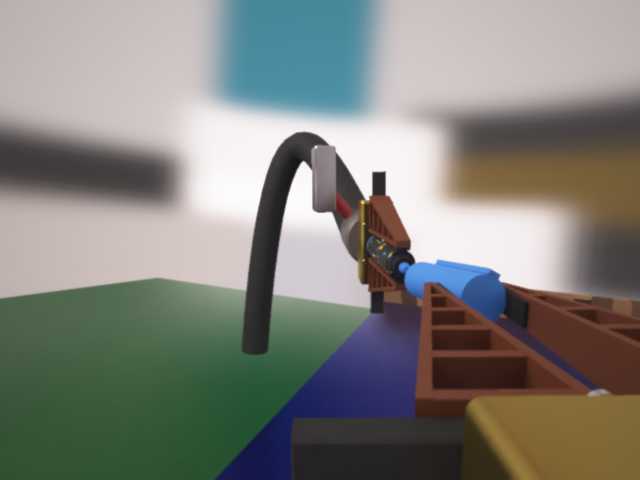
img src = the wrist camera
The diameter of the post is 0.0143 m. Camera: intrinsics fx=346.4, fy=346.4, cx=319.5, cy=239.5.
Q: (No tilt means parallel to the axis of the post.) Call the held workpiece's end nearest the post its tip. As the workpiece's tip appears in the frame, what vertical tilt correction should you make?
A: Tip tilted up
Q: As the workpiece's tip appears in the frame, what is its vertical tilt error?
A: Tip tilted down
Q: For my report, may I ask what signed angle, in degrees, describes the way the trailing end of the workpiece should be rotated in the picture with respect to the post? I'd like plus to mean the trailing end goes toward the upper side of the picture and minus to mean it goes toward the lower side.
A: -6.4°
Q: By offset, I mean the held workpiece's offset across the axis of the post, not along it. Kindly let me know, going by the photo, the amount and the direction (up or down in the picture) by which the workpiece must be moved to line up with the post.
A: Down, 2 mm
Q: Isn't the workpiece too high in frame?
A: Yes
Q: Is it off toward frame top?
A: Yes
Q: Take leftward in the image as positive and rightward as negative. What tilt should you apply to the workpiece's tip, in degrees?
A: -8.2°
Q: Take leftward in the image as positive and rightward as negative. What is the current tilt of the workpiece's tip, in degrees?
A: 8.2°
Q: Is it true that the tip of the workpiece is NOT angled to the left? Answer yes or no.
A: no
